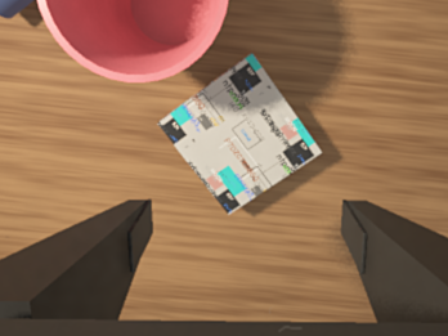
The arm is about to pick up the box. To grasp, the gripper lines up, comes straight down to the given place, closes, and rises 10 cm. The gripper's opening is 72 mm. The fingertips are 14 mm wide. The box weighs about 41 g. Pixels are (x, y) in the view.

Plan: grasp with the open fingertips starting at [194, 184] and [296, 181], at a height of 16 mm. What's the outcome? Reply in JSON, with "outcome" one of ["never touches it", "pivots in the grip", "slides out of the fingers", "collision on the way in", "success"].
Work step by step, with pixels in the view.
Way in: clear.
The fingers overlap it by 11 mm from their tips.
They meet a corner or a slope.
That's too steep for friction to hold.
Answer: {"outcome": "slides out of the fingers"}
